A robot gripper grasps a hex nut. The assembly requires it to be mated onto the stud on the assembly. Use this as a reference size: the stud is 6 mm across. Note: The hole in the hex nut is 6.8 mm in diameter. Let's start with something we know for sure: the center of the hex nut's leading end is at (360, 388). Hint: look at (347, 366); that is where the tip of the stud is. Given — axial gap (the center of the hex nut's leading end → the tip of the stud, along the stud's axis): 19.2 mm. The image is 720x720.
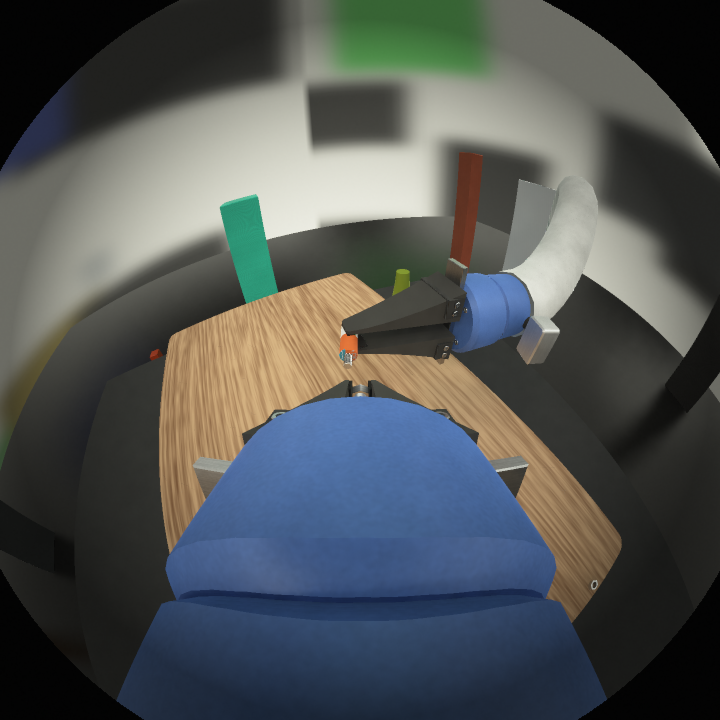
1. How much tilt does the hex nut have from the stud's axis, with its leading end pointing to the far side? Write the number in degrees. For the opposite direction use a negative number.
-7

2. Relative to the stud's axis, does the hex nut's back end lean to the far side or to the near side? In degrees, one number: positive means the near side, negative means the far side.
-7

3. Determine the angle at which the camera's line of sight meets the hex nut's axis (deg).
56°

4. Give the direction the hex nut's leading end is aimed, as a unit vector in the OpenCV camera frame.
[0.00, -0.79, 0.62]

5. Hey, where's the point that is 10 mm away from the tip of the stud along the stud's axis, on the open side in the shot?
(347, 377)

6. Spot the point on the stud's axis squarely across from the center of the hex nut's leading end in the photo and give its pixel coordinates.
(346, 388)

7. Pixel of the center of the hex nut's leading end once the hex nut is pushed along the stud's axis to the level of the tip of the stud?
(360, 367)

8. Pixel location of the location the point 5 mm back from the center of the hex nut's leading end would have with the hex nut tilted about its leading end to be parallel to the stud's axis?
(360, 395)

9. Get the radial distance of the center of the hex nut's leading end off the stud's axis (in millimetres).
8 mm
